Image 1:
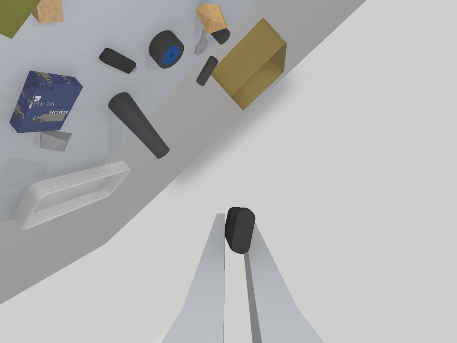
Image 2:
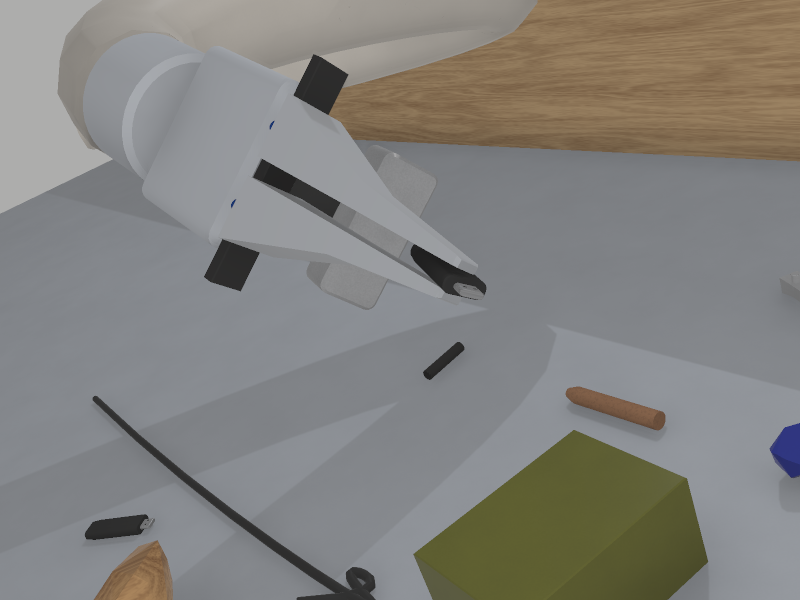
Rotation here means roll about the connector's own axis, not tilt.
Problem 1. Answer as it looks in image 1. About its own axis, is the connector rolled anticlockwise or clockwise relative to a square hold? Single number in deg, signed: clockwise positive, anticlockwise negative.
12
